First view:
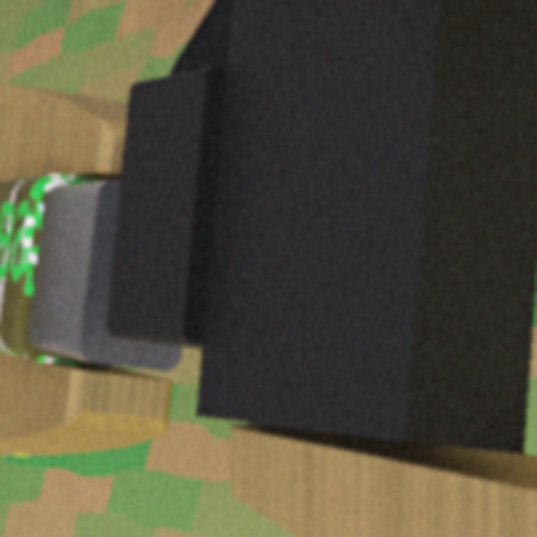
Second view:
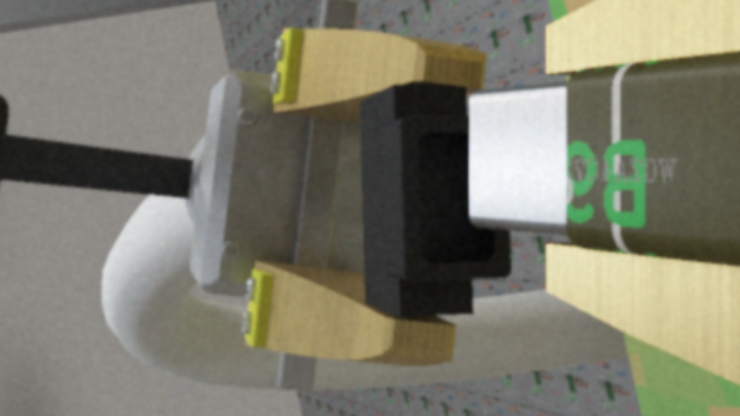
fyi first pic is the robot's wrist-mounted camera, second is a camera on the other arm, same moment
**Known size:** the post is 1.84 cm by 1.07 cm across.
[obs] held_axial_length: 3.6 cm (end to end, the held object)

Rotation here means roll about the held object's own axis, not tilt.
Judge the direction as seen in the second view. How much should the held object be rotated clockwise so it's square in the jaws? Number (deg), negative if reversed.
7.8
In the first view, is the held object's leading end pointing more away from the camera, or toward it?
Away
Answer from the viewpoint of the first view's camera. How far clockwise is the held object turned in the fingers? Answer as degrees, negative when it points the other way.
7.8
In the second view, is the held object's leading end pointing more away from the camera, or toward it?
Toward
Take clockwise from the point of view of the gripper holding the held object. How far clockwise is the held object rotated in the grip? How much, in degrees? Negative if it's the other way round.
7.8
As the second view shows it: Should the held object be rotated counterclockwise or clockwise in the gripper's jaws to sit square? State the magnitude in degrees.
7.8° clockwise
